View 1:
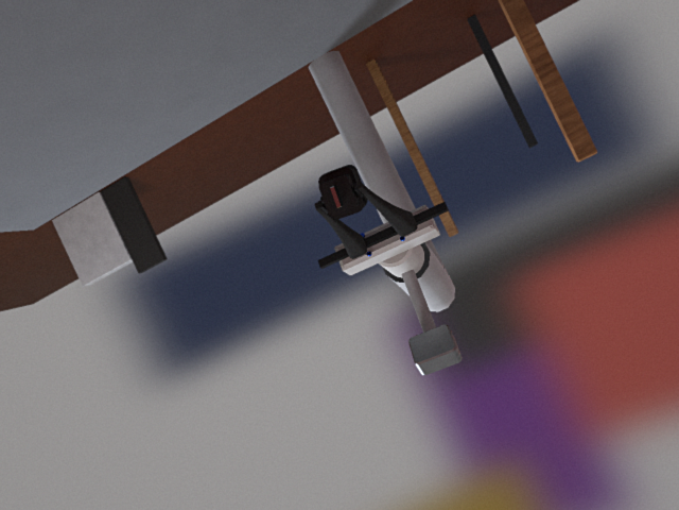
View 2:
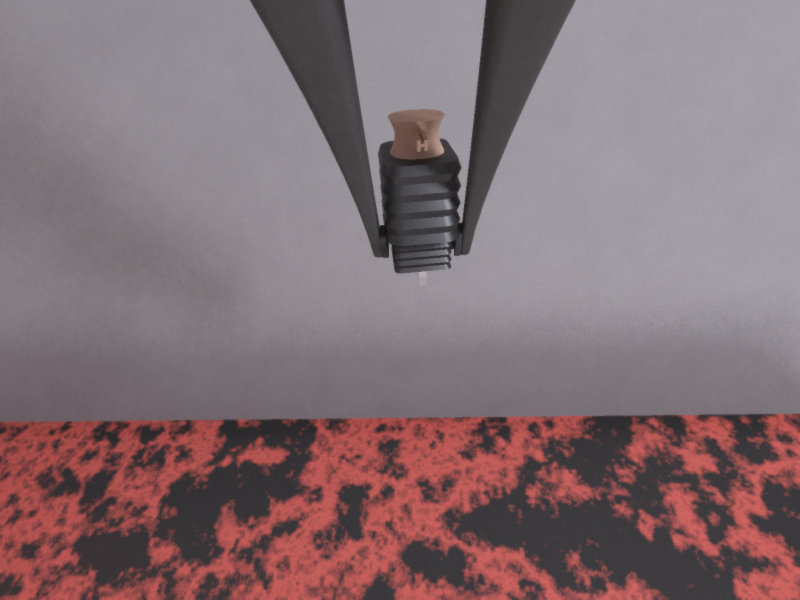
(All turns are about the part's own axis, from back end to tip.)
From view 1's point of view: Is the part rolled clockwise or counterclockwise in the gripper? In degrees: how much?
7° clockwise
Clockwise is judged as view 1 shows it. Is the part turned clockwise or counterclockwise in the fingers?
clockwise
